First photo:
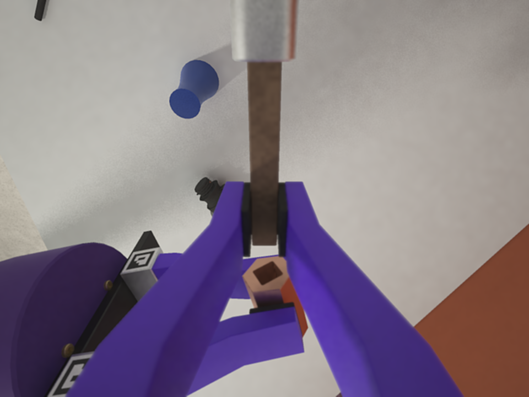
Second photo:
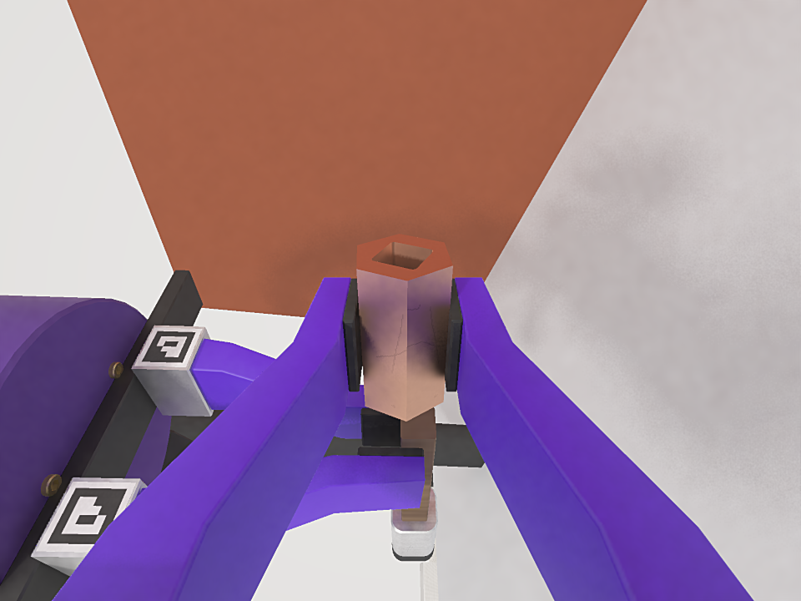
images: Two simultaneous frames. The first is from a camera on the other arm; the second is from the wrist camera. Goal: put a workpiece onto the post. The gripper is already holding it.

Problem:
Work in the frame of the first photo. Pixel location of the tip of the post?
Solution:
(264, 238)
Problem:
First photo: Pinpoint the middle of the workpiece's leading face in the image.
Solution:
(267, 272)
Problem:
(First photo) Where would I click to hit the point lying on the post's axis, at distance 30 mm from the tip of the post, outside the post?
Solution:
(264, 291)
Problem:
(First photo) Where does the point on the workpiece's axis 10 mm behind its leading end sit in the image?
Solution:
(272, 289)
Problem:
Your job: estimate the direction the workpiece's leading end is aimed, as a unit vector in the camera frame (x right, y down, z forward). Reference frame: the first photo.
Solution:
[-0.23, -0.84, -0.49]
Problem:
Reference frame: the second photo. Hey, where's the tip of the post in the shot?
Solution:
(418, 422)
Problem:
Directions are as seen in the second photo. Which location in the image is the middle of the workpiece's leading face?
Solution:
(402, 389)
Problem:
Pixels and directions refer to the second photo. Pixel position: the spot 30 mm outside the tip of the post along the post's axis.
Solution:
(421, 354)
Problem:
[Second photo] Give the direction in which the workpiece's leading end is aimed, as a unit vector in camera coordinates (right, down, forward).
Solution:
[0.00, 0.85, 0.53]
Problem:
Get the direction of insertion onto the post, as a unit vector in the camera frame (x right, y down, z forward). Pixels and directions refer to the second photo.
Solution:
[0.01, 0.70, 0.71]
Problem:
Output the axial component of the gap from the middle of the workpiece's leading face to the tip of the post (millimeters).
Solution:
14
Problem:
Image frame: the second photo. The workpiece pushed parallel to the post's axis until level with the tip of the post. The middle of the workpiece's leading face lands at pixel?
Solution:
(402, 418)
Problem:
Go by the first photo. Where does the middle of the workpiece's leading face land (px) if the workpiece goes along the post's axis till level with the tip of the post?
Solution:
(267, 244)
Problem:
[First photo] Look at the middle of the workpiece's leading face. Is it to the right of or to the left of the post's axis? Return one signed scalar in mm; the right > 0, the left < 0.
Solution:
1
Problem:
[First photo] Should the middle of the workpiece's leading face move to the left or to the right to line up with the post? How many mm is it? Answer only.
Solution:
1 mm left
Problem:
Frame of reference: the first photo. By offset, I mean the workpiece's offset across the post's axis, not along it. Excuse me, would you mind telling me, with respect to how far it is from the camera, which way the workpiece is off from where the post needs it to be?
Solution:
Too near the camera
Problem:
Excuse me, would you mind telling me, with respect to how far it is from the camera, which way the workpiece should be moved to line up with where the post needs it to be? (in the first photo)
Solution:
Farther from the camera
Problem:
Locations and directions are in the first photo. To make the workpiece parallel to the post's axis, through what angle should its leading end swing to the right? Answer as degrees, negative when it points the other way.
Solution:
13
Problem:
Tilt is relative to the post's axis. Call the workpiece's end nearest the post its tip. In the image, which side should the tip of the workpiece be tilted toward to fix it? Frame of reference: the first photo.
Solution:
Right
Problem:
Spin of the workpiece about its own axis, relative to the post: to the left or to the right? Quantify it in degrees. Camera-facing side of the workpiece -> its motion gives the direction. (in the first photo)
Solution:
26° right
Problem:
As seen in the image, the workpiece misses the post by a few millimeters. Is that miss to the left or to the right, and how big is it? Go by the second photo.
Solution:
To the left, 4 mm
